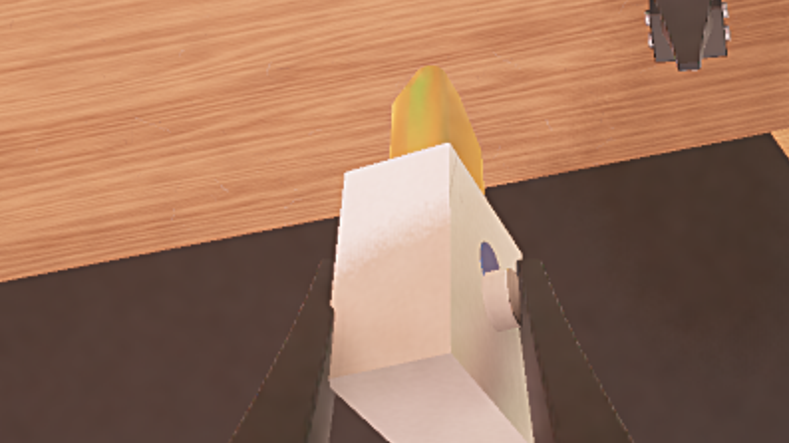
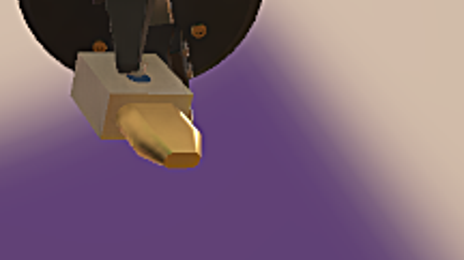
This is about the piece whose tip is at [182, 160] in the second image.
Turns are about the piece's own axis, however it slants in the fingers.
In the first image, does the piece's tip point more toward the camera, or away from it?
Away
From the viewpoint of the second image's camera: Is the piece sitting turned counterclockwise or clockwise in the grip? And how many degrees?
24 degrees clockwise
